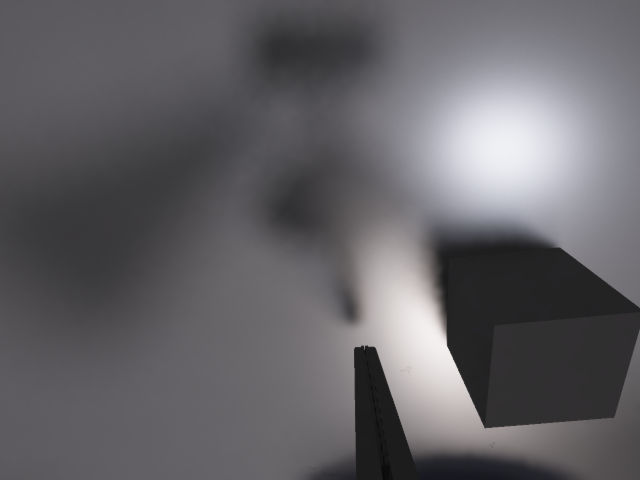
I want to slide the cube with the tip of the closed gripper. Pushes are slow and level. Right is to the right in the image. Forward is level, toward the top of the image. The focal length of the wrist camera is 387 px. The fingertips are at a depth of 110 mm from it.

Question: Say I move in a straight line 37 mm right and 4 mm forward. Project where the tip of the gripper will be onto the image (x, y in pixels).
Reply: (497, 343)

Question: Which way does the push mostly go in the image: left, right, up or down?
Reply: right

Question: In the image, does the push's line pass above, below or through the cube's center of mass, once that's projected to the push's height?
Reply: Below it

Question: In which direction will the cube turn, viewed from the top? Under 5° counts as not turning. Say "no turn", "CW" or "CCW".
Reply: CCW
